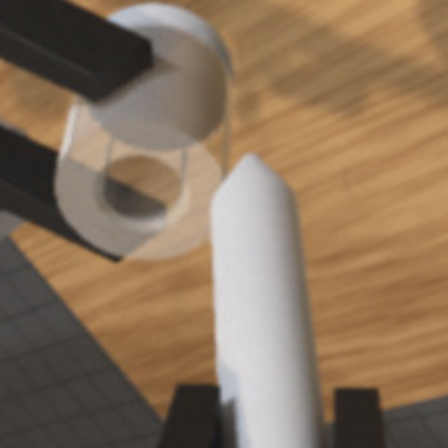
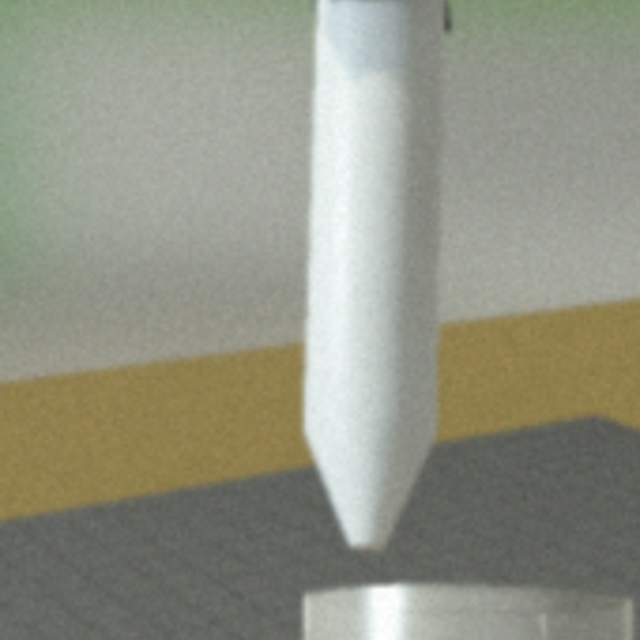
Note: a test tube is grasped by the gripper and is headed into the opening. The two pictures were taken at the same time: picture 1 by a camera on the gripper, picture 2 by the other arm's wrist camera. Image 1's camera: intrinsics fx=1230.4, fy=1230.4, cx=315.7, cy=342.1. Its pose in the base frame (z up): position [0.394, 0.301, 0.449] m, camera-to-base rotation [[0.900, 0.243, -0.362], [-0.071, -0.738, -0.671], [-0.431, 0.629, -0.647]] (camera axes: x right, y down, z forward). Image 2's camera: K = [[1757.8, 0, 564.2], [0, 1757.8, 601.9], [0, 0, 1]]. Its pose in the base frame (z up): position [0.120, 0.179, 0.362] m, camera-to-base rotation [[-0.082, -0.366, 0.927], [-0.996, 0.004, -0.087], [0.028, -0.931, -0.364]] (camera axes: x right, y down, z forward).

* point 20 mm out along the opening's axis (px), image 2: (473, 397)
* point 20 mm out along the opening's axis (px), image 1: (132, 264)
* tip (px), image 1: (251, 162)

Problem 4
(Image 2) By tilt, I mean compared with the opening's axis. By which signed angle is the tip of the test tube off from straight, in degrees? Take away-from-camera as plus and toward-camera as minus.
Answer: -3.8°
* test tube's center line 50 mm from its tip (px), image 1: (268, 366)

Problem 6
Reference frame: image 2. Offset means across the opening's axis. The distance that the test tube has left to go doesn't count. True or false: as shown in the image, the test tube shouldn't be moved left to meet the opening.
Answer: True

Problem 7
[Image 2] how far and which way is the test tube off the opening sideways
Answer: 11 mm left
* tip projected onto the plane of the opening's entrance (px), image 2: (365, 618)

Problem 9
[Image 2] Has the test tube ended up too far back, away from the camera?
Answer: Yes
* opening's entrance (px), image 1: (142, 193)
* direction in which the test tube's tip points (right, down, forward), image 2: [-0.01, 0.99, -0.16]
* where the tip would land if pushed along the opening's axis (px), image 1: (252, 137)
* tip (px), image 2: (367, 546)
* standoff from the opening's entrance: 8 mm
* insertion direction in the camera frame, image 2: [-0.01, 1.00, -0.09]
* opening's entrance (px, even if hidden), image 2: (470, 602)
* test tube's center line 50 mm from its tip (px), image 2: (378, 110)
